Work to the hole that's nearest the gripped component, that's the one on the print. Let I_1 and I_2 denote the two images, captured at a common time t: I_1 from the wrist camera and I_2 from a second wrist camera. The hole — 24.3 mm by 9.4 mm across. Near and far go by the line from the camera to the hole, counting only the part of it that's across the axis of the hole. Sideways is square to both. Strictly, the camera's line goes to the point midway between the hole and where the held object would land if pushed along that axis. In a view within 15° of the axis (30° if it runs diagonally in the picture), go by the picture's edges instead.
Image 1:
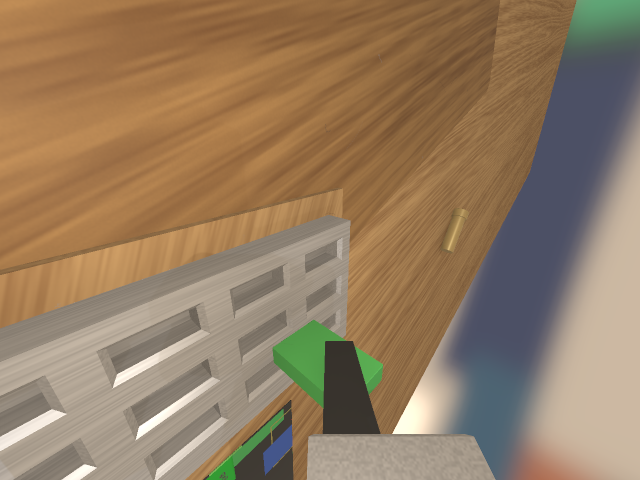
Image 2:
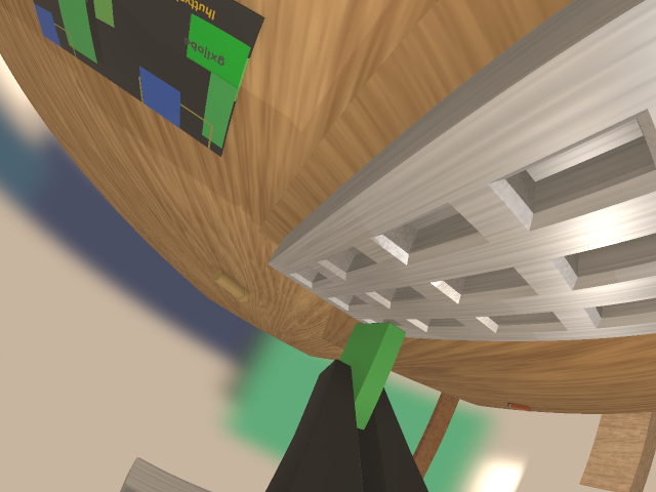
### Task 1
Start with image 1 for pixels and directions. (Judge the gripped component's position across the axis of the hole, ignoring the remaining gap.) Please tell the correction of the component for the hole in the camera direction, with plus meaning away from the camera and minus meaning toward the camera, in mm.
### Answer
-2.4 mm
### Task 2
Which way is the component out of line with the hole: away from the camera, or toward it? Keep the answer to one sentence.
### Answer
It is out of line away from the camera.
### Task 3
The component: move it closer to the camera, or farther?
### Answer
Closer
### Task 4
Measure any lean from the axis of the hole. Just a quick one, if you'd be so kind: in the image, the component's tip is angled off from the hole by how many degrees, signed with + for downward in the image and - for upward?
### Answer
-2°
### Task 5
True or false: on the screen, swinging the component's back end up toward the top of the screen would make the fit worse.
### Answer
False
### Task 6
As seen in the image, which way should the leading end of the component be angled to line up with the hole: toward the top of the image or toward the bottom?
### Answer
bottom
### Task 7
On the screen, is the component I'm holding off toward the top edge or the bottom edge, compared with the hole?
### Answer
top
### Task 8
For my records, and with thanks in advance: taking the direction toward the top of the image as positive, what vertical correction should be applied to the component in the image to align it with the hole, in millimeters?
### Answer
-4.3 mm
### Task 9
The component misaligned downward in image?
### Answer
No
